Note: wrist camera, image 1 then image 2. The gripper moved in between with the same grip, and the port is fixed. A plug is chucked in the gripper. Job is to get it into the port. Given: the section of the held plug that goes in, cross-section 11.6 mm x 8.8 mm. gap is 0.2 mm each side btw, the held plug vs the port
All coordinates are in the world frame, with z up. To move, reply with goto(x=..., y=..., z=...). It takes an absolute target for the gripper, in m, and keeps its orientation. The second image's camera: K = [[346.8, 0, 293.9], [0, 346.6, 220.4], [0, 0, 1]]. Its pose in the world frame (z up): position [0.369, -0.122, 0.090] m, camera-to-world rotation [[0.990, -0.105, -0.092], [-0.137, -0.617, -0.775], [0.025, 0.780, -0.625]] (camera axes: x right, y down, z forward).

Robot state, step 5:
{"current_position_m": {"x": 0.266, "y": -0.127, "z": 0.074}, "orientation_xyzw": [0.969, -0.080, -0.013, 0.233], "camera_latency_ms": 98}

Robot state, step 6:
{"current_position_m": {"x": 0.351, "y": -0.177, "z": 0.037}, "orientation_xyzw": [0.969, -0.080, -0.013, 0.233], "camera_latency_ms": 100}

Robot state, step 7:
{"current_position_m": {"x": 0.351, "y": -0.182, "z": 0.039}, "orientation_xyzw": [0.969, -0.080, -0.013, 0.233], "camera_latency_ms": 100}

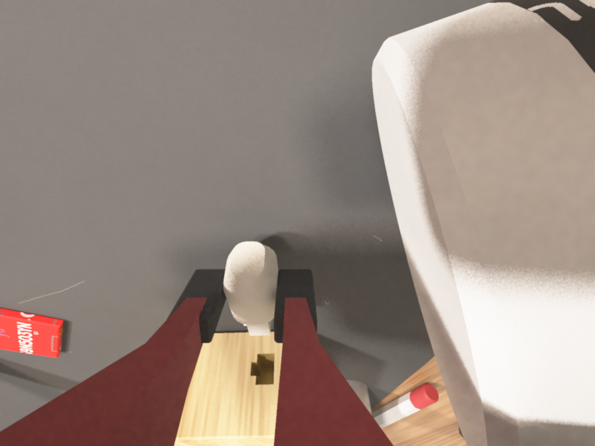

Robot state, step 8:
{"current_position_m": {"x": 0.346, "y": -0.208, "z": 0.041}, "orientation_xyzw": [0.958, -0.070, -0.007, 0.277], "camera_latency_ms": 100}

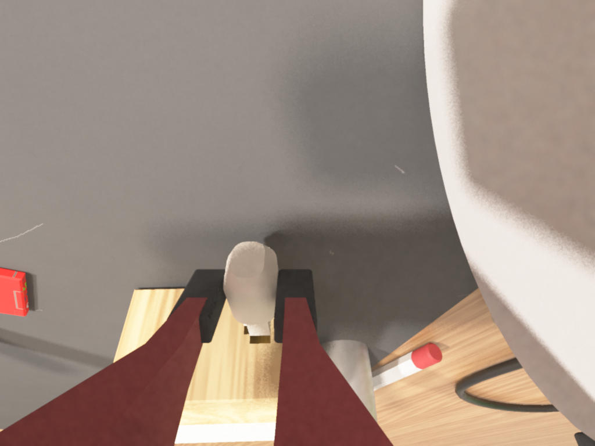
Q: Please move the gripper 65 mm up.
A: goto(x=0.346, y=-0.208, z=0.106)
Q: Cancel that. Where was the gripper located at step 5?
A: {"x": 0.266, "y": -0.127, "z": 0.074}
